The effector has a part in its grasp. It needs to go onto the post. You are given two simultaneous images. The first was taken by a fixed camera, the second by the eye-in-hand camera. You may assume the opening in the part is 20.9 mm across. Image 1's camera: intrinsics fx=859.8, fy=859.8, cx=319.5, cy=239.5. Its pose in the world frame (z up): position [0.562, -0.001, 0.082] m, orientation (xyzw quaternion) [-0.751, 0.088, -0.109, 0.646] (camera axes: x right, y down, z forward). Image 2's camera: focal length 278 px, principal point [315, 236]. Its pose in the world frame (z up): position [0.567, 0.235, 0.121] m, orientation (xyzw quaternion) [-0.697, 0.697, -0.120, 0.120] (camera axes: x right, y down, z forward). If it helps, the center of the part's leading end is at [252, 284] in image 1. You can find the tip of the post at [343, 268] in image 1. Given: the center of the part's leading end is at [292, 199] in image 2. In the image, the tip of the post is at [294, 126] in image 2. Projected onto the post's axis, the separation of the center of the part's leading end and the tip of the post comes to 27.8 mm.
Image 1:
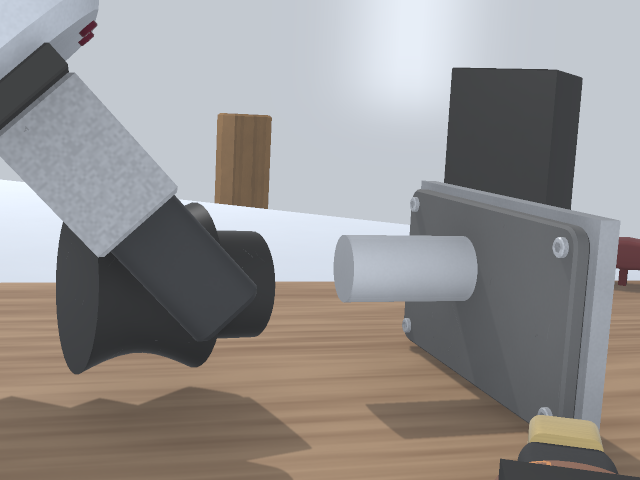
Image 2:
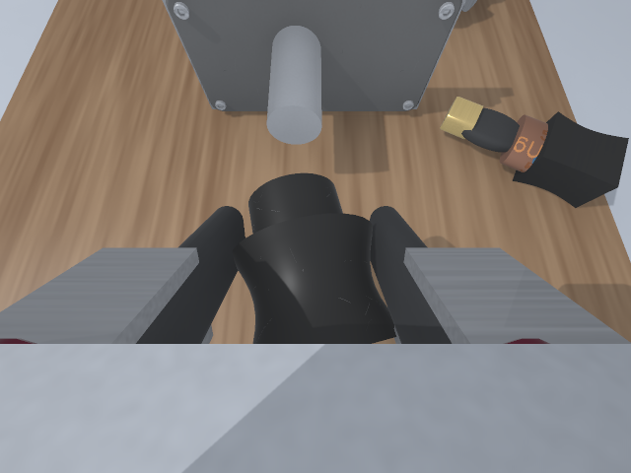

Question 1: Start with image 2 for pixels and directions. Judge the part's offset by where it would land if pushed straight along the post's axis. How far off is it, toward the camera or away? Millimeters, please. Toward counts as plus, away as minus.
-4.7 mm
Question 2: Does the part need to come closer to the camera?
Yes.
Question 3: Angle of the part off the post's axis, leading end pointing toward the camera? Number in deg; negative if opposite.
-4
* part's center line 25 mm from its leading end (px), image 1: [171, 284]
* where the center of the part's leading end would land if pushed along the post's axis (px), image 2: [294, 135]
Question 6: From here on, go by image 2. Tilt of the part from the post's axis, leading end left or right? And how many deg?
13° left
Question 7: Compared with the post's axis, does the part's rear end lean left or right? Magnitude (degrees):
13° right
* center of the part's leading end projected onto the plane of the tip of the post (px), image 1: [342, 283]
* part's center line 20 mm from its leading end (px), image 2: [304, 251]
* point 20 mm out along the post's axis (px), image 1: [279, 268]
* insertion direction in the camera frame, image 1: [0.96, 0.01, 0.28]
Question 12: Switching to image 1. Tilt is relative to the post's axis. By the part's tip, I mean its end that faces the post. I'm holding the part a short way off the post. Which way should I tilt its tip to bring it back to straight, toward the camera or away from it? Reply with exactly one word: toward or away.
toward
